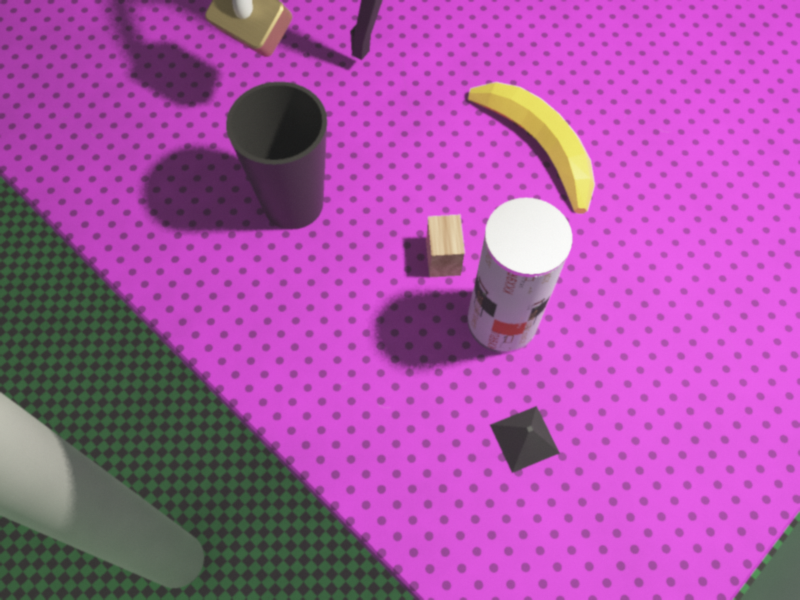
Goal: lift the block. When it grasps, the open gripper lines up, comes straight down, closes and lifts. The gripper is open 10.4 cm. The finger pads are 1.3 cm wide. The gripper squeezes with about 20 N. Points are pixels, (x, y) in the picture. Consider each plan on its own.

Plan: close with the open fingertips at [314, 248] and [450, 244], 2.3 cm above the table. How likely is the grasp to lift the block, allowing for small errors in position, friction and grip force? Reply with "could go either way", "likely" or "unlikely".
unlikely

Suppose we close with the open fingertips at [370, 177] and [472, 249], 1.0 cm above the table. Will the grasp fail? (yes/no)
yes
